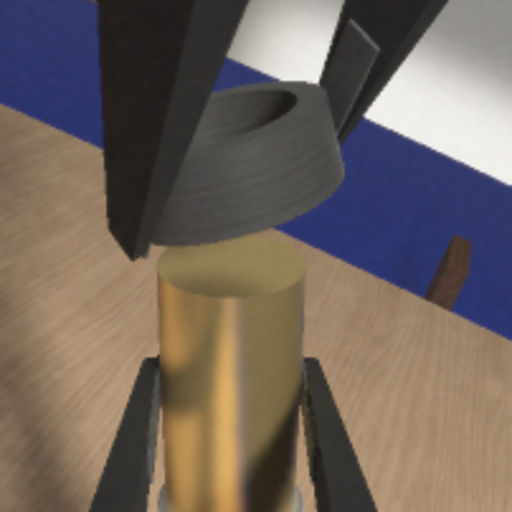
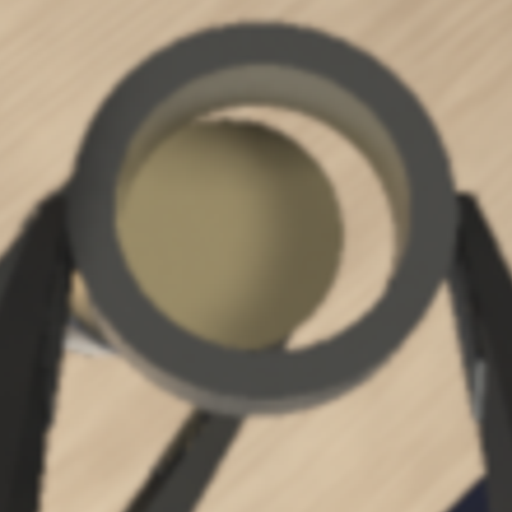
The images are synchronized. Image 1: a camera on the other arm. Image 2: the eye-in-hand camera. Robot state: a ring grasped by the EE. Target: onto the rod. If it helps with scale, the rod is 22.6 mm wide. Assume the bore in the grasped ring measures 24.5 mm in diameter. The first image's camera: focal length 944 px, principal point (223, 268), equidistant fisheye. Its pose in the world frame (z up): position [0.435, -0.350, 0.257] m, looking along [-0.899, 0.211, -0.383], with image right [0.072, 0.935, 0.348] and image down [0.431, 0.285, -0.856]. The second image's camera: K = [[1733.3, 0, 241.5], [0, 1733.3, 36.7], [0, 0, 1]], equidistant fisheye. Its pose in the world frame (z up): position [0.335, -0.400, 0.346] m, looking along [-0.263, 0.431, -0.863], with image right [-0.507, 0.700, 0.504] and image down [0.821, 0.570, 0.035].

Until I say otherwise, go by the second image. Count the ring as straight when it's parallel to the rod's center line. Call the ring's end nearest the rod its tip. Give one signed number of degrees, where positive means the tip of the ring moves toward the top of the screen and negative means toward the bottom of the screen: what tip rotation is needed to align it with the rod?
10
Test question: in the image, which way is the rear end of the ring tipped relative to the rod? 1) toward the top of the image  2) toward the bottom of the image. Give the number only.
1
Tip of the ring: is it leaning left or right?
Right.
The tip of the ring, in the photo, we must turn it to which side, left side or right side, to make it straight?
left
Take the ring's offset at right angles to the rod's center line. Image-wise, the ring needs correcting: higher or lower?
Higher
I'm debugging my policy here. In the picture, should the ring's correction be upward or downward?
Upward
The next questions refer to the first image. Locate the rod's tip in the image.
(231, 263)
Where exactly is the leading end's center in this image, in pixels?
(234, 196)
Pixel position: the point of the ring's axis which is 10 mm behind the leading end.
(216, 132)
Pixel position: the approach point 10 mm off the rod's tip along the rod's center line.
(231, 201)
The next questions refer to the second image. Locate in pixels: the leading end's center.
(257, 237)
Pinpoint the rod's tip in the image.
(231, 233)
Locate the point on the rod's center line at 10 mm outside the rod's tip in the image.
(256, 227)
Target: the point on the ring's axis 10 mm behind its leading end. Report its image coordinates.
(262, 210)
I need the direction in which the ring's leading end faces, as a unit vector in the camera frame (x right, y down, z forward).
[-0.03, 0.33, 0.94]
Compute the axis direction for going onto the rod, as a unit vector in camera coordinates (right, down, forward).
[-0.23, 0.17, 0.96]
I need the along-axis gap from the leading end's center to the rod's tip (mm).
11.0 mm
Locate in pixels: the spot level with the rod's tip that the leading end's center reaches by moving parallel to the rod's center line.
(230, 243)
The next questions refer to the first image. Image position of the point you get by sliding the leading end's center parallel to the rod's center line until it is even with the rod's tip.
(234, 265)
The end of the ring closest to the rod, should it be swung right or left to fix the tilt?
It should be swung left.
